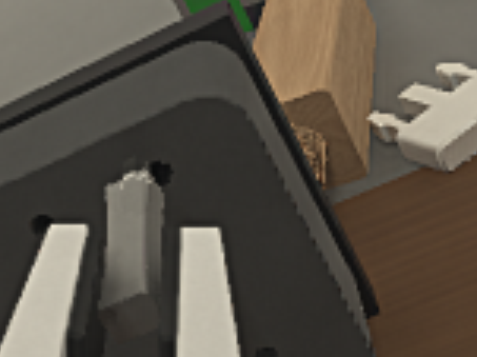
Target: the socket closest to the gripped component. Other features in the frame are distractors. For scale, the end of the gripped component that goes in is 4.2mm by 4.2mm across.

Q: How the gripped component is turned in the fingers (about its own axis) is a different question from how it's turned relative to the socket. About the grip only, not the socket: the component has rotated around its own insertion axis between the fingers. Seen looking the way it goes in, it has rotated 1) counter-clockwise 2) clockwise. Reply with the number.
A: 1
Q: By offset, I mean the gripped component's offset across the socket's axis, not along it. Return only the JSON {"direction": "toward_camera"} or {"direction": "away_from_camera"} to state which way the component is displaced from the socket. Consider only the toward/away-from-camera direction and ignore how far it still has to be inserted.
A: {"direction": "toward_camera"}
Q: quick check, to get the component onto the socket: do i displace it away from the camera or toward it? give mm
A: away from the camera, 5.3 mm
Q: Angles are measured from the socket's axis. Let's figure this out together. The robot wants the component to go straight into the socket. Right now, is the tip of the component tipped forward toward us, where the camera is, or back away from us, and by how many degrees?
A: Forward toward us, 3 degrees.
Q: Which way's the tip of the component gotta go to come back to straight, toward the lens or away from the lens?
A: Away
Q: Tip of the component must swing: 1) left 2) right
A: 2
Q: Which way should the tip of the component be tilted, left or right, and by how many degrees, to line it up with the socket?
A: Right, 2 degrees
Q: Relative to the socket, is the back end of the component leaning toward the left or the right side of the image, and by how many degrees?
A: Toward the right side, 2 degrees
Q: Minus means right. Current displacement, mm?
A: 3.8 mm
